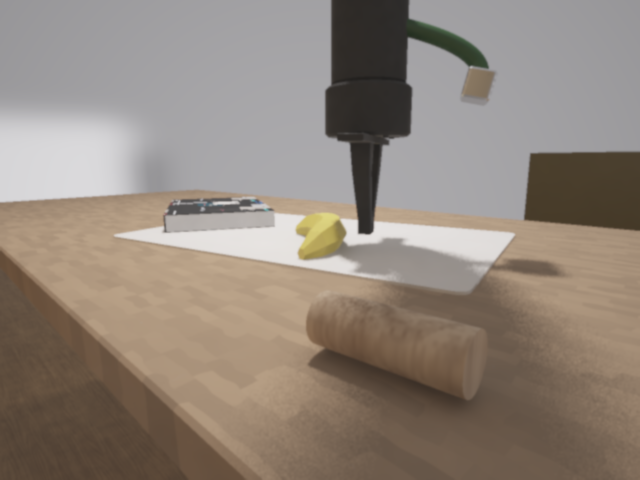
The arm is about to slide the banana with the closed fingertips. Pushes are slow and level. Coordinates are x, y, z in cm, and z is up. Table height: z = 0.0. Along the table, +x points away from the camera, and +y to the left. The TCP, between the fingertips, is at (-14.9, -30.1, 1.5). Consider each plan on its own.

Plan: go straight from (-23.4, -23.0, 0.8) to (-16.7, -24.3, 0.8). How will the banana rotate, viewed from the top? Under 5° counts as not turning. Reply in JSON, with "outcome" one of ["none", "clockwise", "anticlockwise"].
{"outcome": "none"}

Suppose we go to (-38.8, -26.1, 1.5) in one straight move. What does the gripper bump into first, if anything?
The rod

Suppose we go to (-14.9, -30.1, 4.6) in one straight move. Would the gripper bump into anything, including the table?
No

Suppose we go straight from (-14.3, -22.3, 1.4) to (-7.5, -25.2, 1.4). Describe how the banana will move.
It slides, and turns clockwise by about 20° (seen from above).

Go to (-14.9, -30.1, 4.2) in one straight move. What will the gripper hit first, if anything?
Nothing
